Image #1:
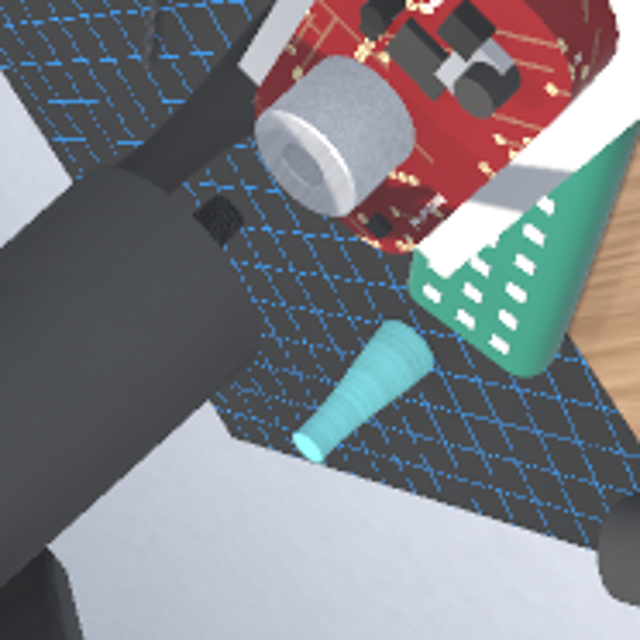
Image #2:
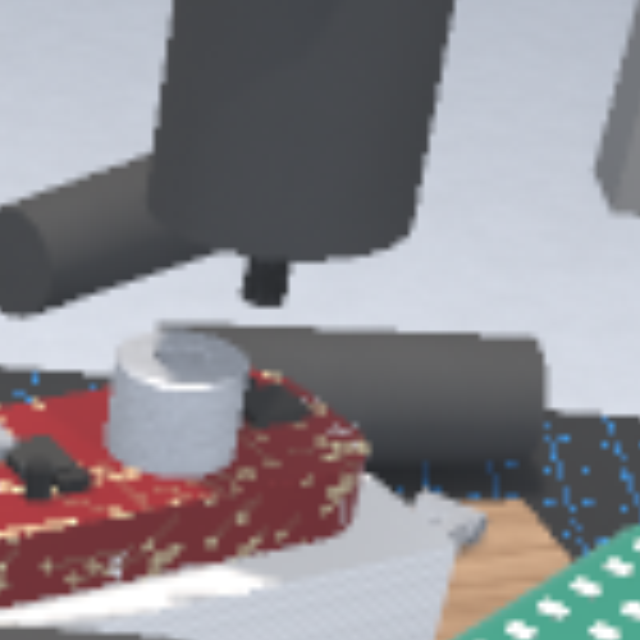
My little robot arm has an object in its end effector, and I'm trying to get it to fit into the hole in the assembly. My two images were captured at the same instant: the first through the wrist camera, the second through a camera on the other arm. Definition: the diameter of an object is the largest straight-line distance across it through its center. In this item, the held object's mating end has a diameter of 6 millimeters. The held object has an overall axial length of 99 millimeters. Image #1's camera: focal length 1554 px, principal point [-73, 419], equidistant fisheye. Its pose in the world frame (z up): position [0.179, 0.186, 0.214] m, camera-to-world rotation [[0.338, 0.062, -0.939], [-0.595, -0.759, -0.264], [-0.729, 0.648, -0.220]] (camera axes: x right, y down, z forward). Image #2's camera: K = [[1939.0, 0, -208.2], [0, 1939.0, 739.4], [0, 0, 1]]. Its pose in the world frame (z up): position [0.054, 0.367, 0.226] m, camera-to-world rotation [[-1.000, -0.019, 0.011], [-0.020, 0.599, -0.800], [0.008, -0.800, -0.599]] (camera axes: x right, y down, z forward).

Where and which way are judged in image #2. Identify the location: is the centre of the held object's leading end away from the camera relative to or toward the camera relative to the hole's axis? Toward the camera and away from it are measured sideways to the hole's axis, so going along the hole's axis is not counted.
away

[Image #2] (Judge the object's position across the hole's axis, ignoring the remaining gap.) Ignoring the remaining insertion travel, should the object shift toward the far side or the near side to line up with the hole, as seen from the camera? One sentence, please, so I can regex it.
It should shift toward the near side.

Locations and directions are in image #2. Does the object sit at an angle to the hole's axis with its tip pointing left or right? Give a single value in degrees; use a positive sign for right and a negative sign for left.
0.0
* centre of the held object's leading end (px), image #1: [229, 210]
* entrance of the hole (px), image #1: [302, 165]
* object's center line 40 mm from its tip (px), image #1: [20, 400]
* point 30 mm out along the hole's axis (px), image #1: [149, 306]
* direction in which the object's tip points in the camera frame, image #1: [0.73, -0.65, 0.22]
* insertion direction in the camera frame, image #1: [0.73, -0.65, 0.22]
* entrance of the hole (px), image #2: [182, 357]
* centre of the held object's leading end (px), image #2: [263, 299]
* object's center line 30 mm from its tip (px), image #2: [301, 67]
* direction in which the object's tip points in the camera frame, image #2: [-0.01, 0.80, 0.60]
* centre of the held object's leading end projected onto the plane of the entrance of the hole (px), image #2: [253, 355]
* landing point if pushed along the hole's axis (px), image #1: [267, 175]
